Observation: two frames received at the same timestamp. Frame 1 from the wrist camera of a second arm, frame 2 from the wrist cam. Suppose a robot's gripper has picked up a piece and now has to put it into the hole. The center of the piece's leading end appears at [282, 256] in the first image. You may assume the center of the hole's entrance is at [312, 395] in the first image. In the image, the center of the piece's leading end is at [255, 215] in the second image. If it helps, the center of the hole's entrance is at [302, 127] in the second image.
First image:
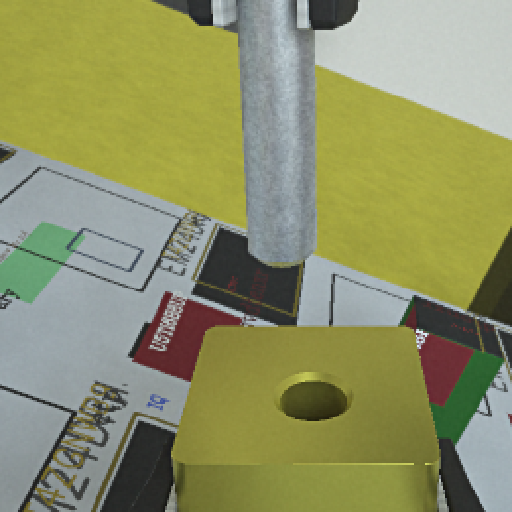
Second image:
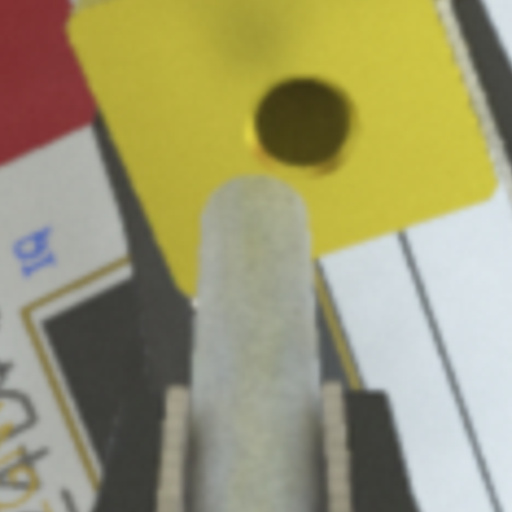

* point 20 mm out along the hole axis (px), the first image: [311, 277]
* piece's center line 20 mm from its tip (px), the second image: [255, 335]
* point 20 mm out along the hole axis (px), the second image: [307, 219]
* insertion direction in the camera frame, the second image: [0.02, -0.25, 0.97]
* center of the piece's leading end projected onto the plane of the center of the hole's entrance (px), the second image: [255, 115]
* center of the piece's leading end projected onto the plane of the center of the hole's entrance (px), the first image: [286, 383]
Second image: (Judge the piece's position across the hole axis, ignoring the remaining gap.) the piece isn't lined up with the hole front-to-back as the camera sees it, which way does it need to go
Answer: back, away from the camera
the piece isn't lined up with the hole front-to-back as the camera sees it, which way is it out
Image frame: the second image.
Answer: forward, toward the camera
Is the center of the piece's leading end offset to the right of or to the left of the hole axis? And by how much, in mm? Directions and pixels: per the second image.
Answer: 4.8 mm left
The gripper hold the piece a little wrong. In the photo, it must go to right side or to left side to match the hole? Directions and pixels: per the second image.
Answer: Right side
